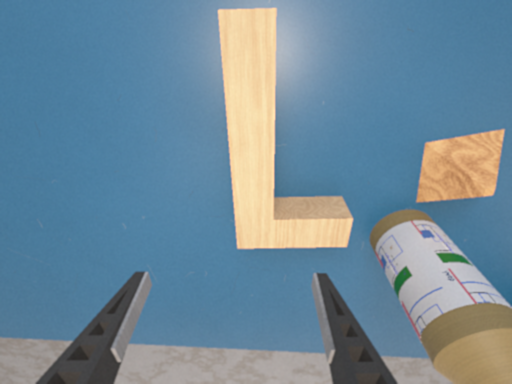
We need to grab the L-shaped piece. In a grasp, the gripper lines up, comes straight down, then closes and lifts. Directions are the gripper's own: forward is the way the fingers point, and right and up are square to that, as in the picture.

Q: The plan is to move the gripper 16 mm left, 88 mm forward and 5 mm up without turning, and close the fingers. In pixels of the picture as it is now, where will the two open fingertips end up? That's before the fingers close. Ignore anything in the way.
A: (167, 171) and (267, 172)

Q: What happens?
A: A finger hits the L-shaped piece on the way in.

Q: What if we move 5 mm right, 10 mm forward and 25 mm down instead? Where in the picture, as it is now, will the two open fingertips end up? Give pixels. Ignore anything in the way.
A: (175, 294) and (311, 295)

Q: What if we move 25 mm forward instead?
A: (166, 239) and (303, 240)

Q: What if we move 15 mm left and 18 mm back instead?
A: (92, 316) and (279, 317)

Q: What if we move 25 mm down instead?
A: (160, 313) and (306, 313)

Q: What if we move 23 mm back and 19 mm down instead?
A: (140, 358) and (316, 359)

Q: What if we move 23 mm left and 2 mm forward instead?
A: (98, 274) and (258, 275)

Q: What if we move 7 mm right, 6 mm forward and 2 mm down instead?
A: (170, 271) and (324, 272)
